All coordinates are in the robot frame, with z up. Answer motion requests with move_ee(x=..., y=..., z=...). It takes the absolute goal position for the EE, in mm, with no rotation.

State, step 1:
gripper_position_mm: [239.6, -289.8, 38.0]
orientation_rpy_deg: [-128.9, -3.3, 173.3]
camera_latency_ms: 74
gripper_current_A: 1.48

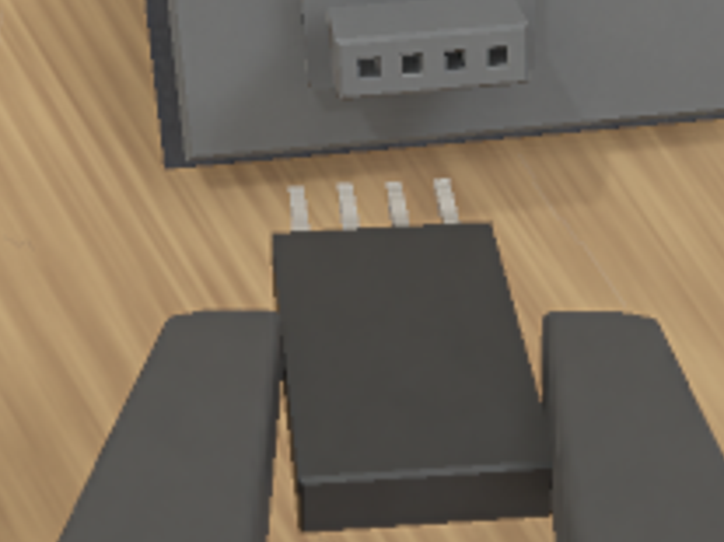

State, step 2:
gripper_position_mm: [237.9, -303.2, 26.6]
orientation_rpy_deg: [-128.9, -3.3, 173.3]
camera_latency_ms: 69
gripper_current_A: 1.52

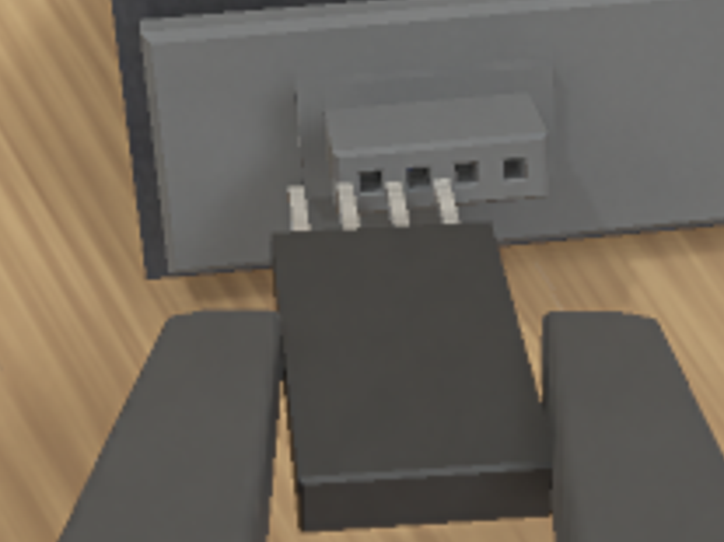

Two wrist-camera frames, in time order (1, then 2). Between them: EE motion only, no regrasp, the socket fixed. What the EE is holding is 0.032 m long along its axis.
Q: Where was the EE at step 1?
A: [239.6, -289.8, 38.0]
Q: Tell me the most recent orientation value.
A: [-128.9, -3.3, 173.3]
